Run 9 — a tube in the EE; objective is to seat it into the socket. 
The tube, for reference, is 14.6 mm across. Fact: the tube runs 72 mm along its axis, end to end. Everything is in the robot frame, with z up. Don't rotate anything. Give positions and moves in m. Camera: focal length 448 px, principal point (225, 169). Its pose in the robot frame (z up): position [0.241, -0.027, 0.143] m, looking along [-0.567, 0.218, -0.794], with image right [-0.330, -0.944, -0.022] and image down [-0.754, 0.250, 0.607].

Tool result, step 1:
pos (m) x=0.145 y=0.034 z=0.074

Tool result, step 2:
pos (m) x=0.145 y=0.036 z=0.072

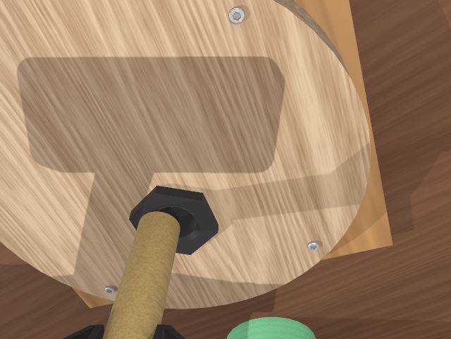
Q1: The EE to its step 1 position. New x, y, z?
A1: x=0.145 y=0.034 z=0.074
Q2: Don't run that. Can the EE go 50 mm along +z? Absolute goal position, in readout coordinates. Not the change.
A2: x=0.145 y=0.036 z=0.122
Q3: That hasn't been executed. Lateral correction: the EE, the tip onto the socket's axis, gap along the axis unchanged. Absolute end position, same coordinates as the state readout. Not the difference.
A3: x=0.142 y=0.032 z=0.072
